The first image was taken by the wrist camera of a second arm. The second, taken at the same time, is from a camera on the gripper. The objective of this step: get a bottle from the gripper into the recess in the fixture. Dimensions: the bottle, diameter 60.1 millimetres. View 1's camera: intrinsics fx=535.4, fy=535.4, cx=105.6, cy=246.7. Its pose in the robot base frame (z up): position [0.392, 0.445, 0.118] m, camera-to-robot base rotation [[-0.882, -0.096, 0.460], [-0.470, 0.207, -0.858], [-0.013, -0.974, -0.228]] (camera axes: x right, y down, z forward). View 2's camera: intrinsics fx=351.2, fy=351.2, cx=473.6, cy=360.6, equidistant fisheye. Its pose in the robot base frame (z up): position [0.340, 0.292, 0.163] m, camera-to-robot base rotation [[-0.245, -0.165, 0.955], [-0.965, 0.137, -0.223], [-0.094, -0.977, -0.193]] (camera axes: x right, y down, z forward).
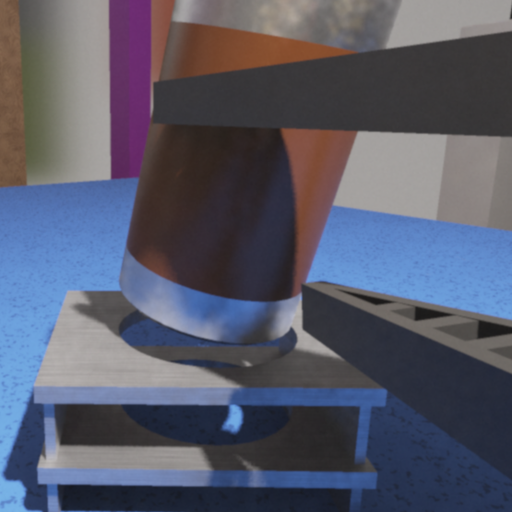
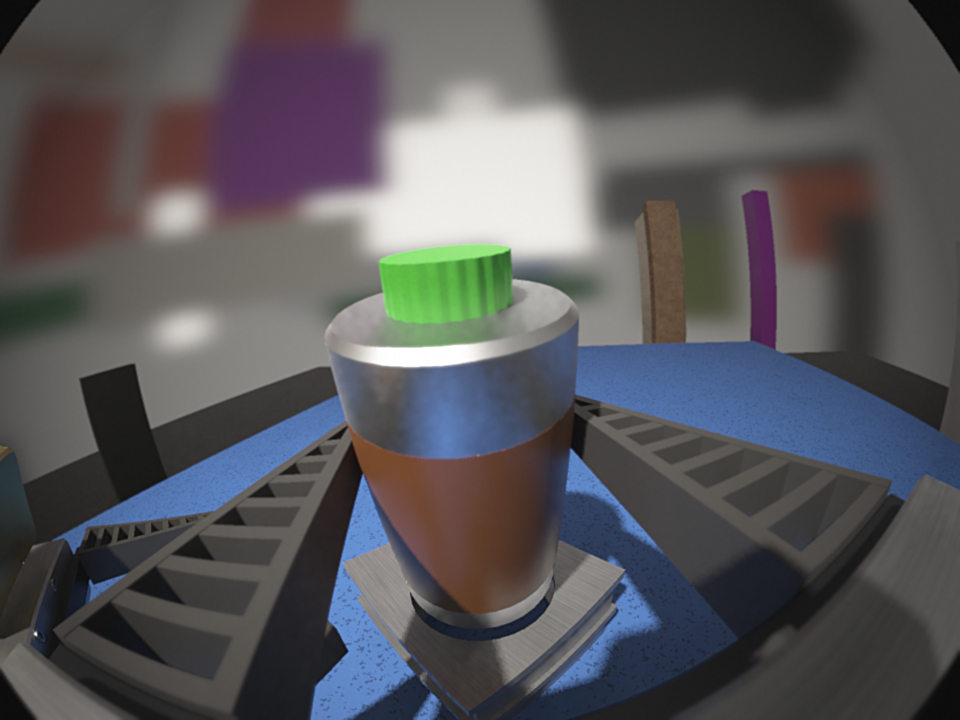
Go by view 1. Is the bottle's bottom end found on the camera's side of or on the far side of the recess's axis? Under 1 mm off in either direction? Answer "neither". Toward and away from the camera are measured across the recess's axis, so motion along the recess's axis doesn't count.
neither
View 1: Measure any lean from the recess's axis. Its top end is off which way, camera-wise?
Toward the camera.
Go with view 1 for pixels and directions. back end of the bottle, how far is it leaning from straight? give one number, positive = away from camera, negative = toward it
-6°
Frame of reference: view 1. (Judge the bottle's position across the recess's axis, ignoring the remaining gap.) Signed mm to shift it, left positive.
-1 mm
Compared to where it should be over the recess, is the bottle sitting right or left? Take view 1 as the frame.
left
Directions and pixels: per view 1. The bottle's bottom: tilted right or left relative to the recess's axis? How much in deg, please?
12° left
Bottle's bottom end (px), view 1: [202, 300]
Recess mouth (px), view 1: [205, 328]
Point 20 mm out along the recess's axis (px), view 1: [207, 274]
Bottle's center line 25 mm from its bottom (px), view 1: [220, 234]
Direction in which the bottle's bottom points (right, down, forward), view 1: [-0.17, 0.92, 0.36]
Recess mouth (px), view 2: [482, 583]
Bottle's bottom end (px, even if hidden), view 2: [479, 565]
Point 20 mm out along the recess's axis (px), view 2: [477, 550]
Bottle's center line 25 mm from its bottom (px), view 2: [474, 529]
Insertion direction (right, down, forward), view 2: [0.09, 0.98, 0.19]
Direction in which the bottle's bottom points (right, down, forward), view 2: [0.07, 0.91, 0.42]
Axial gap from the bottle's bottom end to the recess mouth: 10 mm
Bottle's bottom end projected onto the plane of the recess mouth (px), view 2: [481, 581]
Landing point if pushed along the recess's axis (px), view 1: [201, 328]
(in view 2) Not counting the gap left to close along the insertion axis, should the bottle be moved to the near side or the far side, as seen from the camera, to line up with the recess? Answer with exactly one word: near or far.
near
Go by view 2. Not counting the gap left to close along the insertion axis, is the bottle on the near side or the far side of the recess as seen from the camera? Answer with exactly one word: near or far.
far
